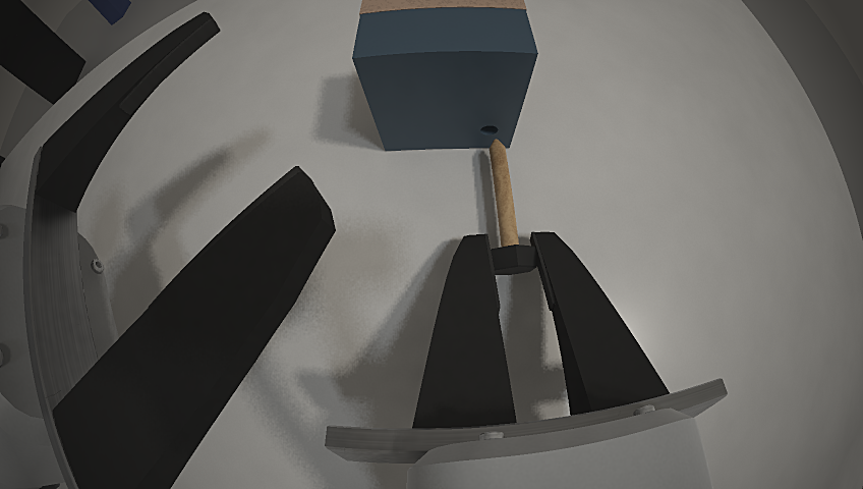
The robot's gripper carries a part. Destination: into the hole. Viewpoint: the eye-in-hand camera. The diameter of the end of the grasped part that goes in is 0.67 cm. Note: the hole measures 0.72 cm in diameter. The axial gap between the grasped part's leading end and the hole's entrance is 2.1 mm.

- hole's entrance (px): (489, 130)
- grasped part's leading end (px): (495, 140)
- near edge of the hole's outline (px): (488, 125)
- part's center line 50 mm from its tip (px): (511, 259)
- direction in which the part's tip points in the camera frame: [-0.05, -0.97, 0.25]
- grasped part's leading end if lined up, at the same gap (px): (489, 134)
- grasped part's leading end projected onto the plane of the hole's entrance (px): (495, 136)
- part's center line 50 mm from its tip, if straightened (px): (505, 260)

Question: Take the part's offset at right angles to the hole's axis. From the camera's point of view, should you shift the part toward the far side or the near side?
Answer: The near side

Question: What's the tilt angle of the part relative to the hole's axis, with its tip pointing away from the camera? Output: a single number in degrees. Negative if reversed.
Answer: 1

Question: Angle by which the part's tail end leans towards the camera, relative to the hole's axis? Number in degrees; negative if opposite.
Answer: 1

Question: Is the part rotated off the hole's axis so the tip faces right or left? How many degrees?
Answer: left, 3°

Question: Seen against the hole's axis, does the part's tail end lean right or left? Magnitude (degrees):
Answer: right, 3°

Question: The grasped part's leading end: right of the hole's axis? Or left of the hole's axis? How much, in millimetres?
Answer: right, 2.3 mm

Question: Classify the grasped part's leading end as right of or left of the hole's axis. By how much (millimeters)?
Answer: right, 2.3 mm
